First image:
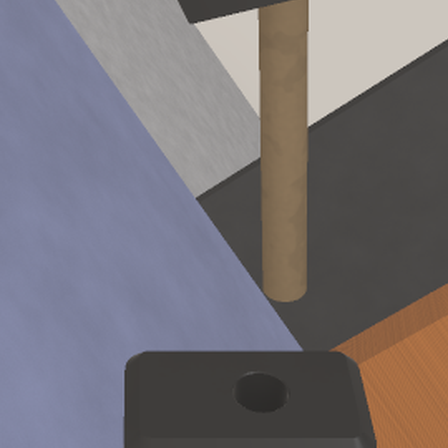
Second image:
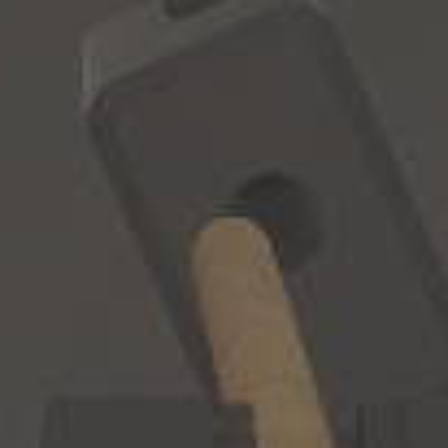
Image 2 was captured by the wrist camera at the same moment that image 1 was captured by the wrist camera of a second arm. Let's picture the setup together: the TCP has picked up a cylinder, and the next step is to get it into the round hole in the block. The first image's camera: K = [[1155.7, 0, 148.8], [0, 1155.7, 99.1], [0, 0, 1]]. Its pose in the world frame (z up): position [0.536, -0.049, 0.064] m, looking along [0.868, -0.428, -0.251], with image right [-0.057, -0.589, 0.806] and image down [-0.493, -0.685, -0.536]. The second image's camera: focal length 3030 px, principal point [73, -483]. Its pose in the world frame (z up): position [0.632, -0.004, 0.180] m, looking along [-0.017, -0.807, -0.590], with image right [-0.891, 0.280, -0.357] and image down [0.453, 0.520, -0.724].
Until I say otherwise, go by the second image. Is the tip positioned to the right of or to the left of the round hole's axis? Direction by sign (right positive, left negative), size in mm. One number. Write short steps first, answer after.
Tip at [232, 256], round hole at [273, 224]
Gap along the axis ≈ 13.4 mm
Pushed straight in, it lands at [219, 211]
Its miss has a component of 53.8 px left
Scale that way ≈ 14.84 px/mm
Offset = 53.8 / 14.84 = 3.6 mm
Answer: -3.6

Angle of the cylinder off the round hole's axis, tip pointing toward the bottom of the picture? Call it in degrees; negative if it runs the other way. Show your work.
Tip at [232, 256]
30 mm back along its center line: [277, 424]
If it were straight, that would be at [268, 386]
The difference has a component of 38.6 px toward the bottom of the picture
At about 18.94 px/mm, that's 38.6 / 18.94 = 2.0 mm
Its tail end leans asin(2.0 / 30) = 4° that way, so its tip points toward the top of the picture
Answer: -4

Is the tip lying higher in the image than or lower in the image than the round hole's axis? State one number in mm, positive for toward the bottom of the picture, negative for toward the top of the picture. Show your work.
Tip at [232, 256], round hole at [273, 224]
Gap along the axis ≈ 13.4 mm
Pushed straight in, it lands at [219, 211]
Its miss has a component of 13.3 px toward the top of the picture
Scale that way ≈ 14.9 px/mm
Offset = 13.3 / 14.9 = 0.9 mm
Answer: -0.9
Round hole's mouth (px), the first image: [260, 391]
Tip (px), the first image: [284, 288]
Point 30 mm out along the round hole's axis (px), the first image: [276, 182]
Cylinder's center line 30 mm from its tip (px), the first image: [283, 58]
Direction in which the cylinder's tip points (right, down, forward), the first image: [0.06, 0.87, 0.48]
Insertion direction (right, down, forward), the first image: [-0.01, 0.87, 0.49]
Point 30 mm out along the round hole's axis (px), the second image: [313, 338]
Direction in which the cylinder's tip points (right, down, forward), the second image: [-0.03, -0.05, 1.00]
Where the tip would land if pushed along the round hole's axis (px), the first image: [277, 374]
